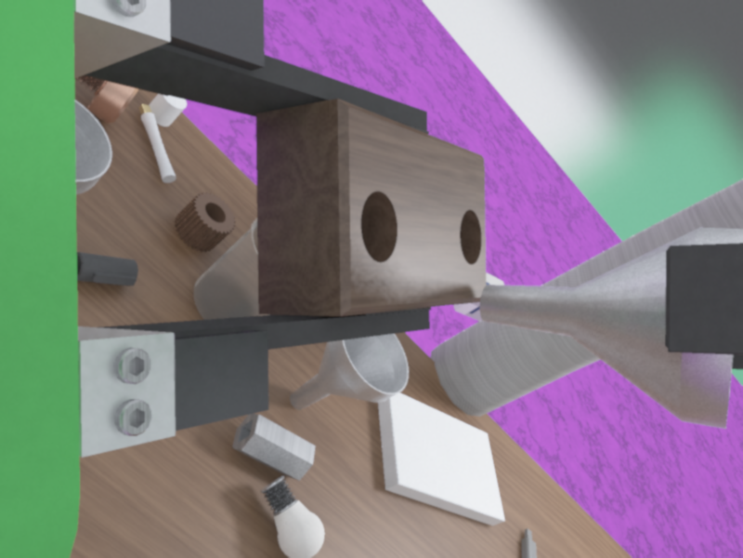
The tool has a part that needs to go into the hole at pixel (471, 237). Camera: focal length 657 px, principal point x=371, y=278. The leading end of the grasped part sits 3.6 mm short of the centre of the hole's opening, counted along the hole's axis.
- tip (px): x=486, y=303
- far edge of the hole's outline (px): x=481, y=238
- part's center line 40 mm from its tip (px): x=626, y=317
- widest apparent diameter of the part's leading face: 37 px
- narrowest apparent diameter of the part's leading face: 12 px
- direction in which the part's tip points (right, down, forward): [-0.87, -0.08, 0.49]
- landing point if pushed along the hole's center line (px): x=475, y=302
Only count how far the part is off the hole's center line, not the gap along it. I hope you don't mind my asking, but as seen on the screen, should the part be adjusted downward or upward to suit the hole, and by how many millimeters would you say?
Upward, 20 mm
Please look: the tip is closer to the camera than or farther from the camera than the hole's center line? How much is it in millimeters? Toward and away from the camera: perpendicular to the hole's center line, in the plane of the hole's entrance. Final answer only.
farther, 2 mm
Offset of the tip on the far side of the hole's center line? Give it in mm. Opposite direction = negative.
2
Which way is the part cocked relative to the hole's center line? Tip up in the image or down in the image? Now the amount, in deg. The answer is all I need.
up, 5.2°
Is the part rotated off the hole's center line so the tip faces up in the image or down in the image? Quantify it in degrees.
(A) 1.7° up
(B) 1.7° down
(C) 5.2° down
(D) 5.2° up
D
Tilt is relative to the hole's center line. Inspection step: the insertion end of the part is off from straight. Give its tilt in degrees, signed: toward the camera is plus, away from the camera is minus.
2.2°
